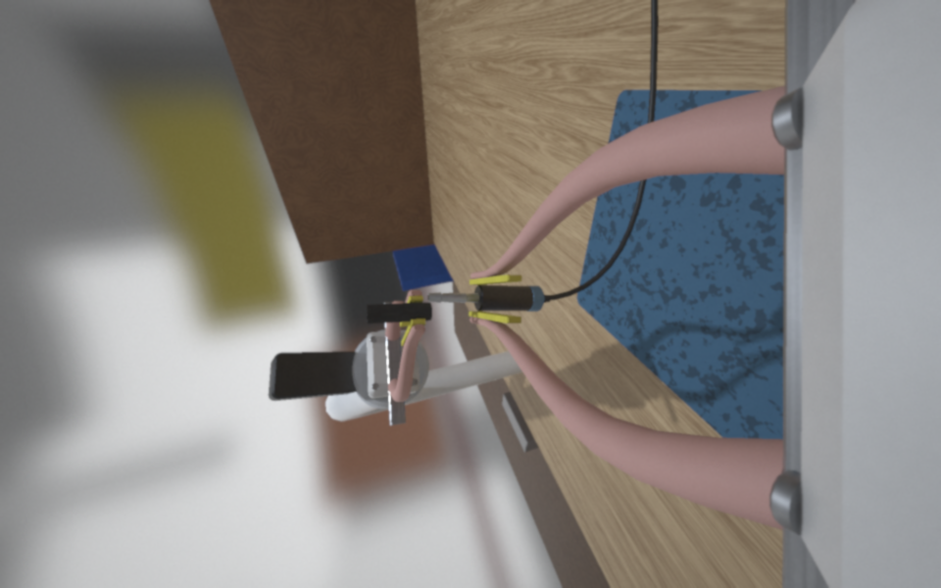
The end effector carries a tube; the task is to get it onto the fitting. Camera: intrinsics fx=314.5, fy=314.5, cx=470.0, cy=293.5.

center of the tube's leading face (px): [430, 311]
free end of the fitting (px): [428, 297]
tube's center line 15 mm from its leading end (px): [393, 312]
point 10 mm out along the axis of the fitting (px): [405, 297]
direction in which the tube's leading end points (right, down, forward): [0.95, -0.03, 0.33]

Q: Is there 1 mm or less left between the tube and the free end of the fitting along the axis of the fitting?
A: yes
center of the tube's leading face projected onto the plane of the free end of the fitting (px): [431, 311]
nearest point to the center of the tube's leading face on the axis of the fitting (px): [427, 297]

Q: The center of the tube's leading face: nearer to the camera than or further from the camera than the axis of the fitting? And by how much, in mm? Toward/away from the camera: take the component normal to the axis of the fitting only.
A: Unclear from this view: probably between 13.0 mm nearer and 2.0 mm nearer. I'd look again from closer, or from another side.

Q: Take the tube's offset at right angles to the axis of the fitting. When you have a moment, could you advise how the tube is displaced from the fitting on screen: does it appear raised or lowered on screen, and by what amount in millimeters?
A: Lowered, 5.9 mm

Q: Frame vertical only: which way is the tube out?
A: Toward the bottom

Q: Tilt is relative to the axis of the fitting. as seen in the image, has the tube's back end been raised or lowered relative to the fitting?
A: it's been lowered.

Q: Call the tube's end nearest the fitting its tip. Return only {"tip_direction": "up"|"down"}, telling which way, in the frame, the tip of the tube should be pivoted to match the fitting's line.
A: {"tip_direction": "down"}
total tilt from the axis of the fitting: 3°
